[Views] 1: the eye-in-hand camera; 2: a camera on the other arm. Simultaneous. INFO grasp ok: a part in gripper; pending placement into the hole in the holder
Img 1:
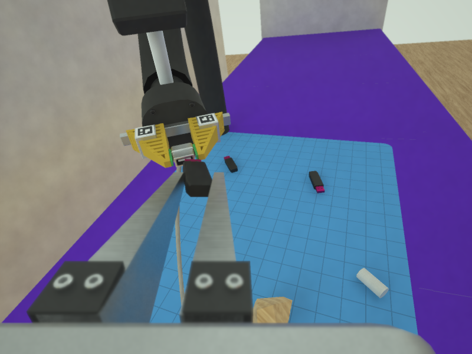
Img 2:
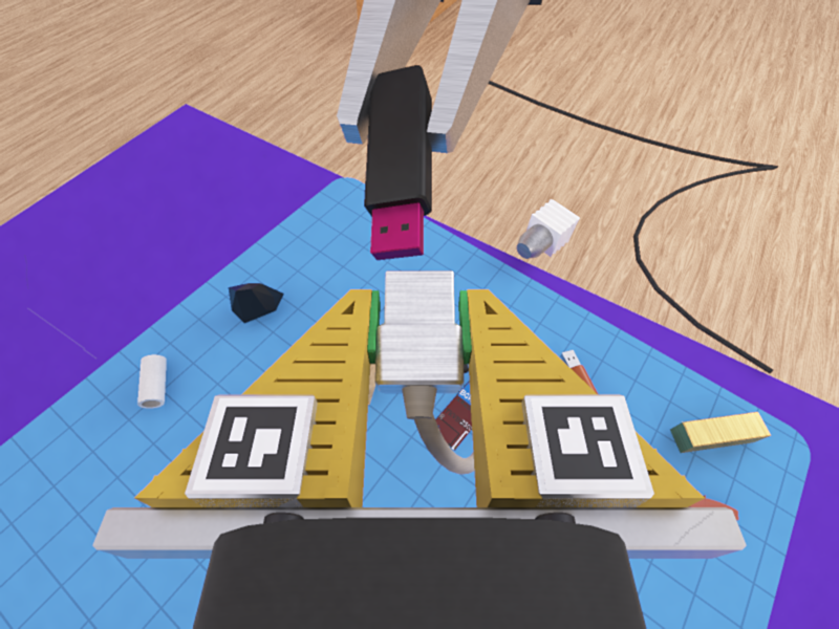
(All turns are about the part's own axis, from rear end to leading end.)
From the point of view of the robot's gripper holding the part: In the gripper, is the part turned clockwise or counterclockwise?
Clockwise

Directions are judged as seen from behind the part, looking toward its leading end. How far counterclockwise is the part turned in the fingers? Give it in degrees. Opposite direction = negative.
-7

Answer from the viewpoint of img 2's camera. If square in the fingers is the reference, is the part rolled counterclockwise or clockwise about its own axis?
Counterclockwise

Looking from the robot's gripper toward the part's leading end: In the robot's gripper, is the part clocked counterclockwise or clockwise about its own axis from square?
Clockwise
